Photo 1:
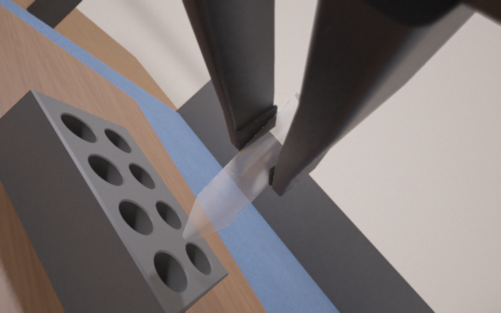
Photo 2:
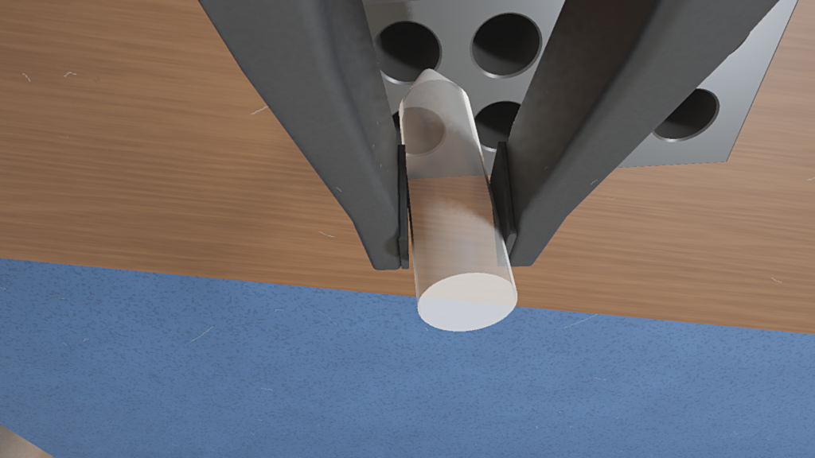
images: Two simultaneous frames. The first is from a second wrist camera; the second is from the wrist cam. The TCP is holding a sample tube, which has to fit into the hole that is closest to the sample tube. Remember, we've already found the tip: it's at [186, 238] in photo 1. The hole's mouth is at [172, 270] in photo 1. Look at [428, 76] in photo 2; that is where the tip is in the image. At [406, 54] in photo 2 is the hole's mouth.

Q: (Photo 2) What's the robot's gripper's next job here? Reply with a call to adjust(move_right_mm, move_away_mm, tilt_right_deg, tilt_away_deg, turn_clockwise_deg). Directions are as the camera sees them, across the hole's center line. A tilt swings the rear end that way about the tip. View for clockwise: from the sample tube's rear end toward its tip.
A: adjust(-6.9, 1.3, -5, 1, 0)
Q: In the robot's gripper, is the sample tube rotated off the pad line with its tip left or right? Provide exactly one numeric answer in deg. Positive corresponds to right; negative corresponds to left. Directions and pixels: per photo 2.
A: -3
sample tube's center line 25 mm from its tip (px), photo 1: [223, 199]
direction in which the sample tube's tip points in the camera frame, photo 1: [-0.69, 0.72, 0.03]
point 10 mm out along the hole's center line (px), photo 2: [406, 71]
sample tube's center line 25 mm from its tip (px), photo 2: [437, 126]
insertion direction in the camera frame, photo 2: [0.02, -0.74, 0.67]
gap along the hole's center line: 14.7 mm
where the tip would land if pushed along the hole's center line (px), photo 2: [428, 51]
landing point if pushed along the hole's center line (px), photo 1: [163, 258]
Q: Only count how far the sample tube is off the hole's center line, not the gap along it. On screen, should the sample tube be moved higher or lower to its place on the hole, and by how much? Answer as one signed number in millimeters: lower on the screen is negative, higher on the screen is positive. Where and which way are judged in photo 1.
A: -7.0 mm
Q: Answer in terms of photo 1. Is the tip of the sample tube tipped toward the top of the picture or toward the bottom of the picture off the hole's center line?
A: down
